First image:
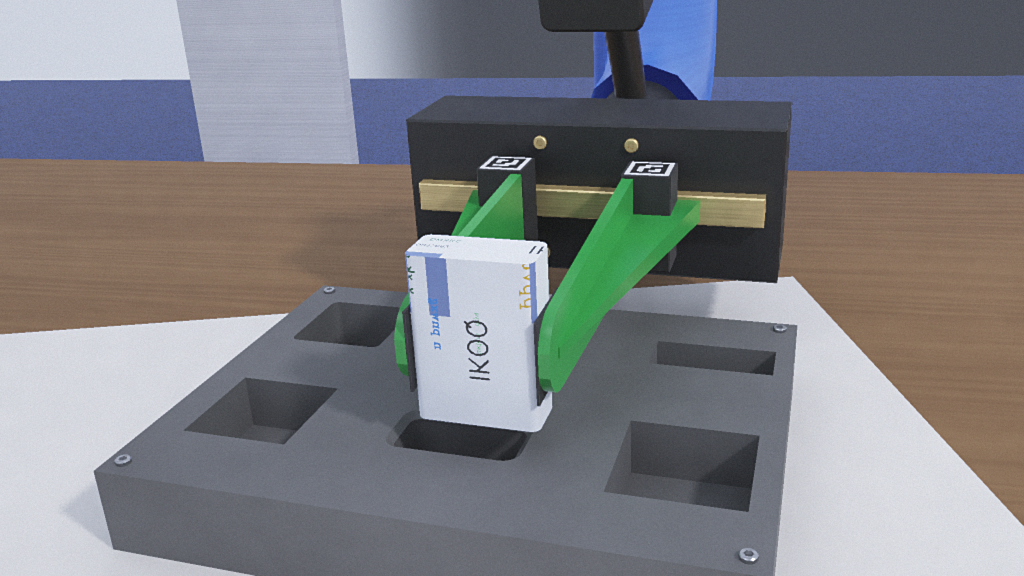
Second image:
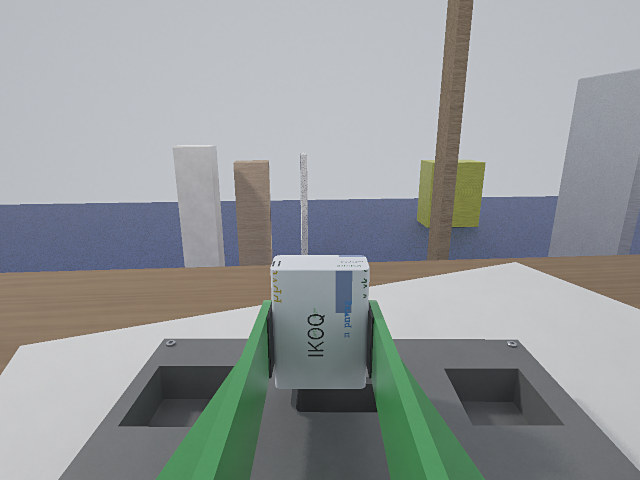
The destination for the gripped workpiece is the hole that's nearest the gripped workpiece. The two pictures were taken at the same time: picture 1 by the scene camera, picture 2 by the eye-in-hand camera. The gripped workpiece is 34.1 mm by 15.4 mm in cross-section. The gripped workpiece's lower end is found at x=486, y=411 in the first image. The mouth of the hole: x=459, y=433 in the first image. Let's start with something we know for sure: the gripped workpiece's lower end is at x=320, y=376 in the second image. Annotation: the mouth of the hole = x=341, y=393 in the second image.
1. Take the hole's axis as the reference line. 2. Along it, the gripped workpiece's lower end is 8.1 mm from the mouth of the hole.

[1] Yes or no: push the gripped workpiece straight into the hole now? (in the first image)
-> No. Shift the gripped workpiece 7.7 mm left and 2.9 mm away from the camera. Then slide it straight in.
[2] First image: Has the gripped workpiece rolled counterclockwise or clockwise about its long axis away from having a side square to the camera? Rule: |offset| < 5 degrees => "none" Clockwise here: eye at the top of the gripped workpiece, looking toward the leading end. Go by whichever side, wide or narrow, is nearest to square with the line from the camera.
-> Clockwise
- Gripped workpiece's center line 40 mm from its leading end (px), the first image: x=477, y=274
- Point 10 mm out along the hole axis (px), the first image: x=457, y=402
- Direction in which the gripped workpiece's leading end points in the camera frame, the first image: [0.04, 0.92, 0.39]
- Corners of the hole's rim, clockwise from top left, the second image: x=298, y=379, x=382, y=380, x=388, y=408, x=295, y=408
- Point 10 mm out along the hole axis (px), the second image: x=341, y=371
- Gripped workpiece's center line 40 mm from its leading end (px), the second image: x=320, y=280
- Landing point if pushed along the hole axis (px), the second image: x=320, y=393
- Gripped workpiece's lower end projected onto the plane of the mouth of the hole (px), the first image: x=488, y=437
